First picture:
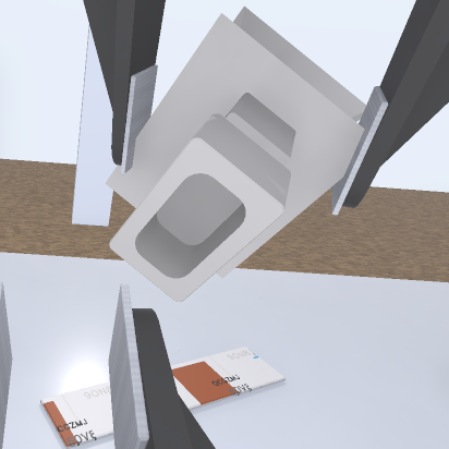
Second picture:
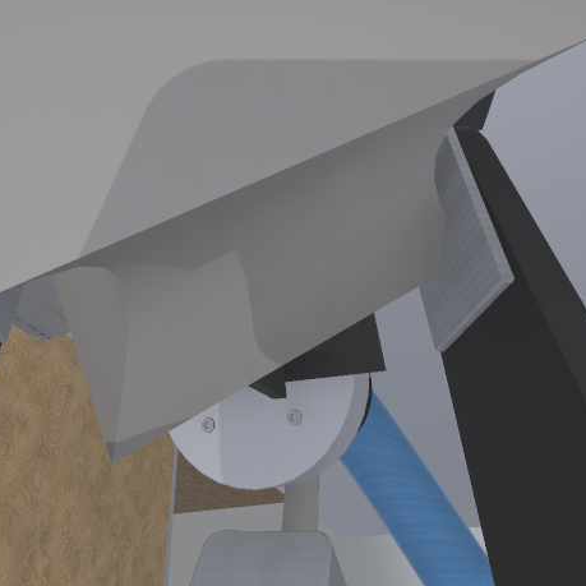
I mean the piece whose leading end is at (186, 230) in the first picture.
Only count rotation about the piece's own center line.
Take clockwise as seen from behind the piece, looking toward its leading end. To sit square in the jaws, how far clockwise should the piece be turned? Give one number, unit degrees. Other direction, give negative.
29

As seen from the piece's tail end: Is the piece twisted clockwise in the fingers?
No

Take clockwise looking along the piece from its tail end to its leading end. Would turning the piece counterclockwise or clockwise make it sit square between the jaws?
Clockwise
